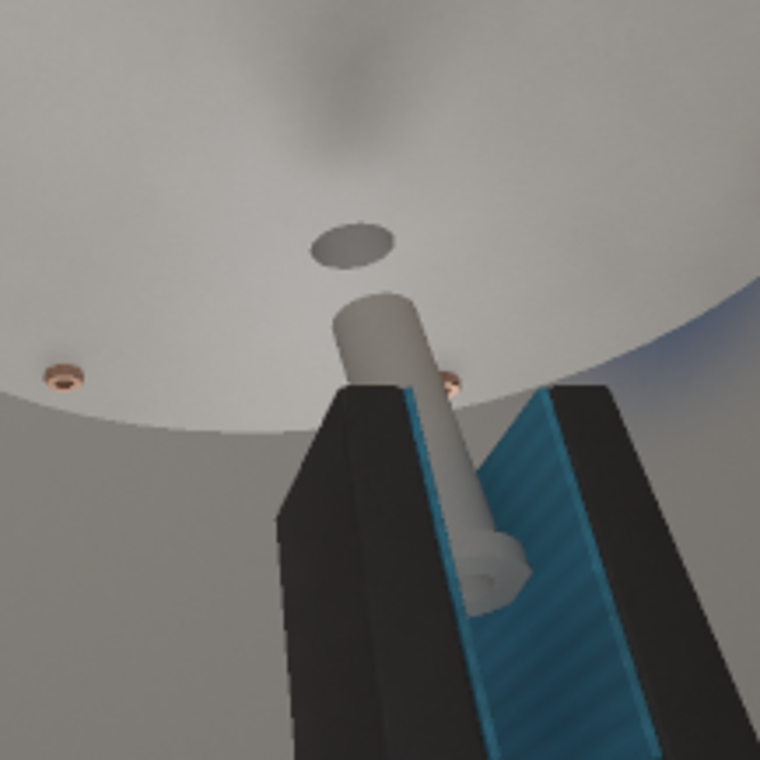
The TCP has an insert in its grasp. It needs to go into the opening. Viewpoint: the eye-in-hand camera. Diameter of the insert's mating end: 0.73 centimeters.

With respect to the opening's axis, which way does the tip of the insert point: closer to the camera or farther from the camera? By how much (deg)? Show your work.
If it were straight, the insert would be seen about 60° from end-on
It's seen about 54° from end-on
Its back end leans 60 - 54 = 6° closer to the camera, so its tip points farther from the camera
=> 6° farther
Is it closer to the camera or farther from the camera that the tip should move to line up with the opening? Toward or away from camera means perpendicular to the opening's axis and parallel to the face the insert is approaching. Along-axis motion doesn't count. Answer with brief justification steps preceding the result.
Tip at (374, 320), opening at (352, 246)
Gap along the axis ≈ 9.5 mm
Pushed straight in, it lands at (357, 230)
Its miss has a component of 14.8 px closer to the camera
Scale that way ≈ 5.95 px/mm
Offset = 14.8 / 5.95 = 2.5 mm
=> Farther
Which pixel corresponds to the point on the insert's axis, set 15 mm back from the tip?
(422, 466)
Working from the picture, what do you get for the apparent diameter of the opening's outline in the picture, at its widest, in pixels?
85
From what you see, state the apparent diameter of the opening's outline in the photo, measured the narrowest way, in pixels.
44
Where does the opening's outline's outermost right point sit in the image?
(394, 239)
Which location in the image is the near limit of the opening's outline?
(348, 224)
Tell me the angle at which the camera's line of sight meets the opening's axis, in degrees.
57
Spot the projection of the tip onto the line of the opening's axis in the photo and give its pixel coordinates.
(368, 335)
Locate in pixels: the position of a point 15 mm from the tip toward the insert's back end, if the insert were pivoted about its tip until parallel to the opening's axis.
(403, 480)
